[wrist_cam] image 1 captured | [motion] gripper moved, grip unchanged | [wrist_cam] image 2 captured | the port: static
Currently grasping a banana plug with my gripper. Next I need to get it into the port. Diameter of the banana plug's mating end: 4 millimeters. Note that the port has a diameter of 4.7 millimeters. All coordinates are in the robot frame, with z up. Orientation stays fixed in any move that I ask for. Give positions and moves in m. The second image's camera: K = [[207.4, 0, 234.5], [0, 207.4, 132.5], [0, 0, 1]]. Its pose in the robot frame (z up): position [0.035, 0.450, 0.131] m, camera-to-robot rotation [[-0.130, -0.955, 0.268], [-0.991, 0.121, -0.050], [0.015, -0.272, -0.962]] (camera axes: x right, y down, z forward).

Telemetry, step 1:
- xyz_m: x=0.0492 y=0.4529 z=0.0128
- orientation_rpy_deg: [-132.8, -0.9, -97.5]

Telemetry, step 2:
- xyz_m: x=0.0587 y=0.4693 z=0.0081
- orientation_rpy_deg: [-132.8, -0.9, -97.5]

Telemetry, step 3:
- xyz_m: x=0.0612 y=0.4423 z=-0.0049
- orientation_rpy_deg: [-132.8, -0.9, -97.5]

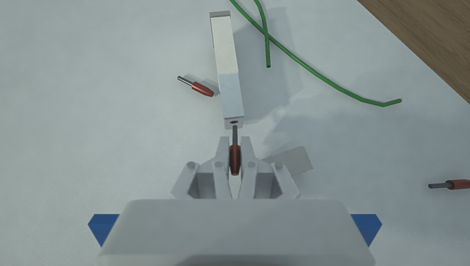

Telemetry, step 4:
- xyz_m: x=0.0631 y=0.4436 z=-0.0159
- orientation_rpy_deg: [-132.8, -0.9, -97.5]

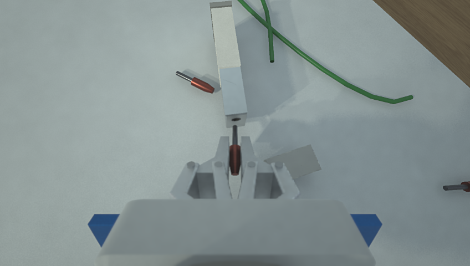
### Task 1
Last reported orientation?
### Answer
[-132.8, -0.9, -97.5]

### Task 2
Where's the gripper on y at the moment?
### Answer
0.4436
